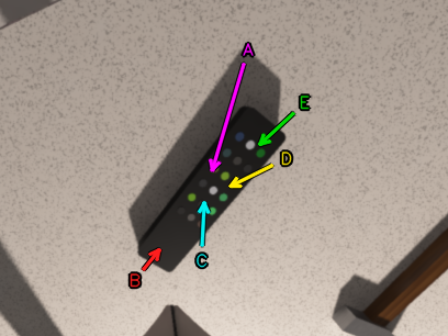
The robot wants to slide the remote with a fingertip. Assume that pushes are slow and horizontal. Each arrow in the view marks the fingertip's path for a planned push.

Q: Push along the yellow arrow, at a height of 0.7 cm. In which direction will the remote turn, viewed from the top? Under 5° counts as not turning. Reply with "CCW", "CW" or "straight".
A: CCW
